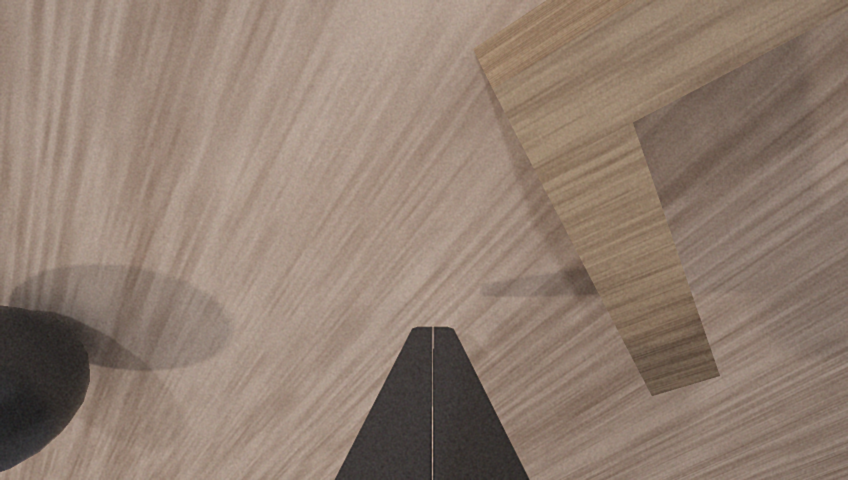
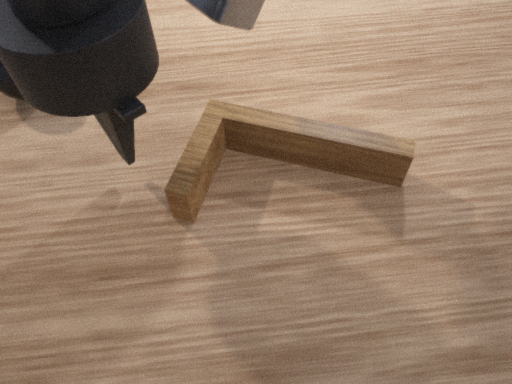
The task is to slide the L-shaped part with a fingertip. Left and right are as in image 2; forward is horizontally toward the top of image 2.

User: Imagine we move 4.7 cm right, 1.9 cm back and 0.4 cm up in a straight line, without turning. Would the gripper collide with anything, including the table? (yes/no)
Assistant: yes
